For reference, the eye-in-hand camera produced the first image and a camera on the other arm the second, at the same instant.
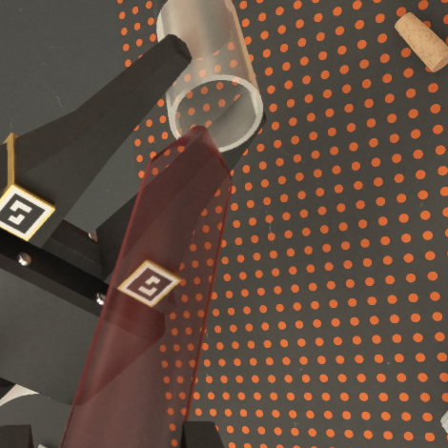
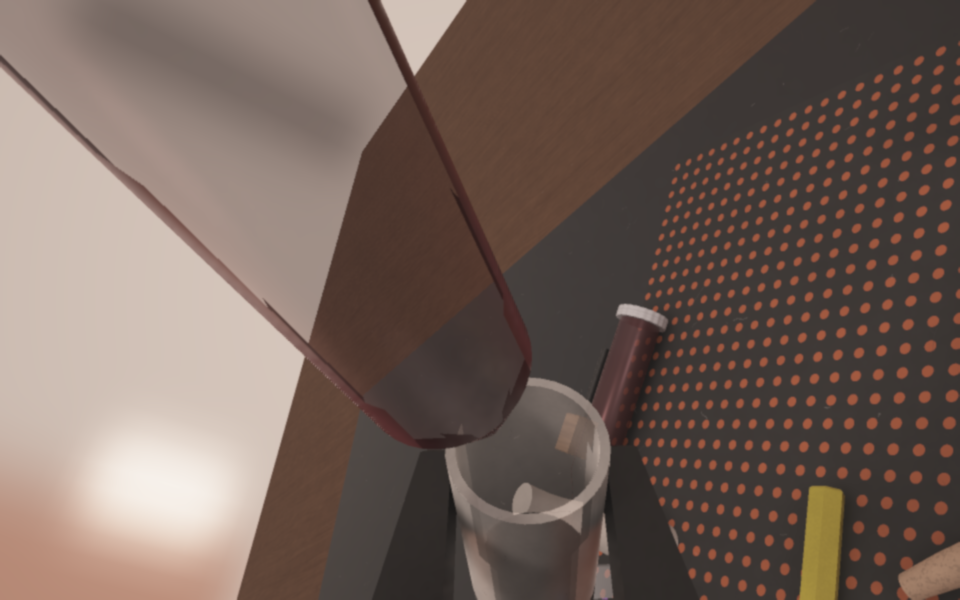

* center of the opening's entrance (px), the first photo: (215, 115)
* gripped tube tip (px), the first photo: (199, 133)
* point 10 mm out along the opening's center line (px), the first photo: (220, 135)
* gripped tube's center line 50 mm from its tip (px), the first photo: (169, 257)
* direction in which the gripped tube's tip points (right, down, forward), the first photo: [0.26, -0.74, 0.63]
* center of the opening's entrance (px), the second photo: (527, 445)
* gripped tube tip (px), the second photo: (484, 420)
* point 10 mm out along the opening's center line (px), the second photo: (525, 414)
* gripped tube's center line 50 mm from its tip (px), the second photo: (362, 246)
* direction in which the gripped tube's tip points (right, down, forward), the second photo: [0.25, 0.49, 0.84]
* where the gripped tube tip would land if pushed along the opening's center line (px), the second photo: (489, 458)
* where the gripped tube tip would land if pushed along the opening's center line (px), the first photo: (195, 109)
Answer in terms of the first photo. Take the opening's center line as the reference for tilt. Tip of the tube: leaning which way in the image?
Right
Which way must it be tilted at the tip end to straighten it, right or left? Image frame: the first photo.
left
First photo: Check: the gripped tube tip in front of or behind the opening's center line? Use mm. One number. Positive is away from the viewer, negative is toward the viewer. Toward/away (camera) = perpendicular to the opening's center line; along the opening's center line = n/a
-4
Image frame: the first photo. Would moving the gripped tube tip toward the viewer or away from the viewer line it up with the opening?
away
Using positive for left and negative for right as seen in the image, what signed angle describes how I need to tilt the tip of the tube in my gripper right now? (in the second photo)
11°
